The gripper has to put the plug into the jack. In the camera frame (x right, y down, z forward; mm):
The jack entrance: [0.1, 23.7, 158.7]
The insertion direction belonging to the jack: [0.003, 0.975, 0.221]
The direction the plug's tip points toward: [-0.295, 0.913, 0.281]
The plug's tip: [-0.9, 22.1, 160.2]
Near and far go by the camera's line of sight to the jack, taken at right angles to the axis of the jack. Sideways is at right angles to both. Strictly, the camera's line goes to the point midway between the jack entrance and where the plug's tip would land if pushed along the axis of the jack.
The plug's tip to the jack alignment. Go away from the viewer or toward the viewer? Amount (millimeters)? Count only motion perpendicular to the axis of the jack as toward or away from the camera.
toward, 1.8 mm
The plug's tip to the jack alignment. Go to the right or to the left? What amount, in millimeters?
right, 1.0 mm
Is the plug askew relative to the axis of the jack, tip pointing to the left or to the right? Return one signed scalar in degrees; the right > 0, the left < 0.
-17
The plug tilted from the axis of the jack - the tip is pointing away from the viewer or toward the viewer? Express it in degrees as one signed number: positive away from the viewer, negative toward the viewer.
4
